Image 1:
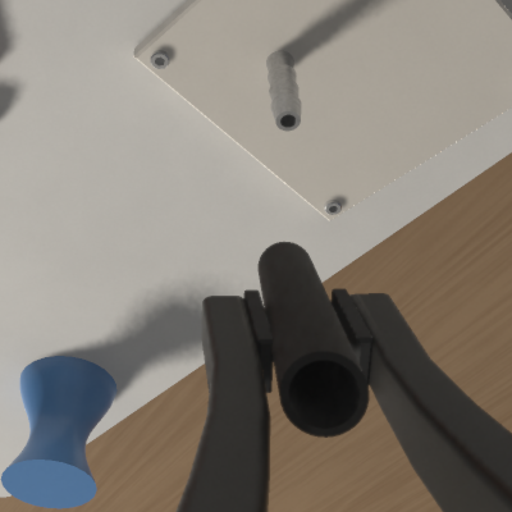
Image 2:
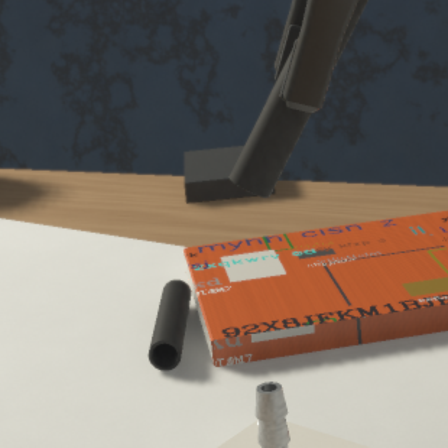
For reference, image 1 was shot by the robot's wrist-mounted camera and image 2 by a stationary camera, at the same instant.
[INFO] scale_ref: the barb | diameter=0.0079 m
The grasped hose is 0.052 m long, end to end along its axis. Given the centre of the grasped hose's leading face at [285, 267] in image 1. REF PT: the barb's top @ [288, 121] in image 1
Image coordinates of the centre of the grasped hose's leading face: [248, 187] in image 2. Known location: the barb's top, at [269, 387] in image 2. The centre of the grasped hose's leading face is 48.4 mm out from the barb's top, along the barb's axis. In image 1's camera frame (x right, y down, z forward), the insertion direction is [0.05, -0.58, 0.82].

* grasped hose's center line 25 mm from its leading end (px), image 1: [299, 313]
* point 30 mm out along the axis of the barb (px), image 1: [299, 203]
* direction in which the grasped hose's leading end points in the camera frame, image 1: [0.07, -0.06, 1.00]
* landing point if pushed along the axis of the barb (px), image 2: [267, 379]
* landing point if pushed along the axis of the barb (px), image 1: [269, 120]
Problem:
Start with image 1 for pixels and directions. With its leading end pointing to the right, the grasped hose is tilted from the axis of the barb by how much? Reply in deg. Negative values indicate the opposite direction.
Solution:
-4
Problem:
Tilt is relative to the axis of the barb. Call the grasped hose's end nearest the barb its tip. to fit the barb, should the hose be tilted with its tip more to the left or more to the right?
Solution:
right
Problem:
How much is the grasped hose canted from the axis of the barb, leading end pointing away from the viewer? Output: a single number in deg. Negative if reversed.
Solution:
+31
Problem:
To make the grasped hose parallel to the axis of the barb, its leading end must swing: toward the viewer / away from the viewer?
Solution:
toward
